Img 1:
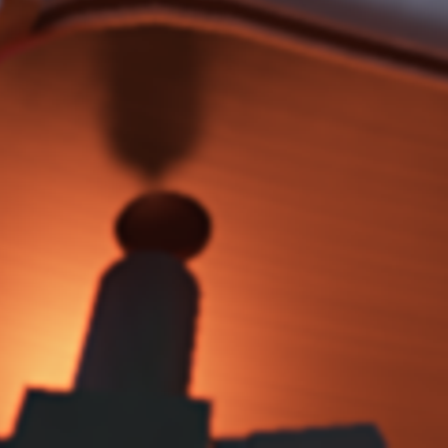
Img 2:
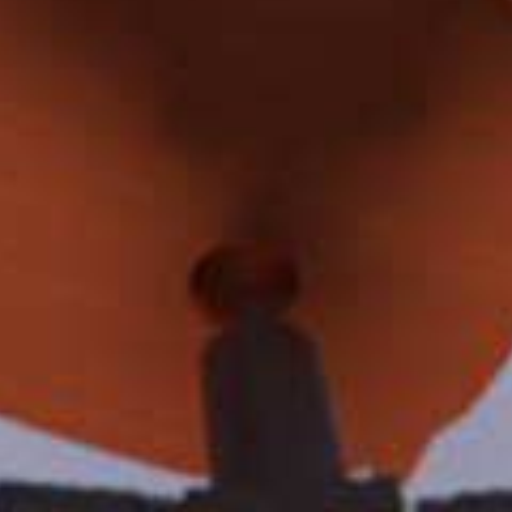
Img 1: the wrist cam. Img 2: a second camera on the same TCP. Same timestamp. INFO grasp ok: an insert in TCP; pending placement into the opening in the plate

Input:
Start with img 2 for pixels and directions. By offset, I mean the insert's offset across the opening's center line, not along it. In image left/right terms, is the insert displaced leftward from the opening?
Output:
No

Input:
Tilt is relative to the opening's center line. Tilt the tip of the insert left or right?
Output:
Right

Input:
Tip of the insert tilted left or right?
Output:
Left

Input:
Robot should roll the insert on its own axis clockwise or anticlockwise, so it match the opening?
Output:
clockwise

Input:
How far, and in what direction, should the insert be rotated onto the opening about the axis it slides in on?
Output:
19 degrees clockwise

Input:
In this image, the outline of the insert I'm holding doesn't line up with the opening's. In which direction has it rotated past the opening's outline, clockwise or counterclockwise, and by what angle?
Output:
Counterclockwise, 19°.
